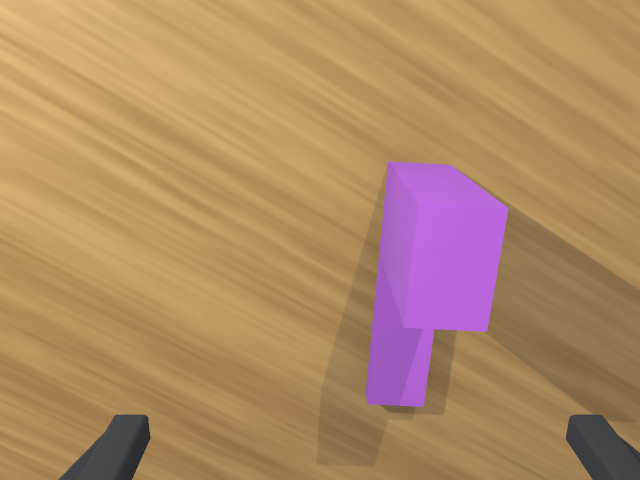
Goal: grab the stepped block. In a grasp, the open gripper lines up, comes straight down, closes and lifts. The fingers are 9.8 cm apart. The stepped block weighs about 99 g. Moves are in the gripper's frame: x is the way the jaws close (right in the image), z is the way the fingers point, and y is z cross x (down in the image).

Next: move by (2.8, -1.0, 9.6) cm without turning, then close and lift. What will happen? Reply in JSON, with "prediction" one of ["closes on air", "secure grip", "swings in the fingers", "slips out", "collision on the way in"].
{"prediction": "secure grip"}
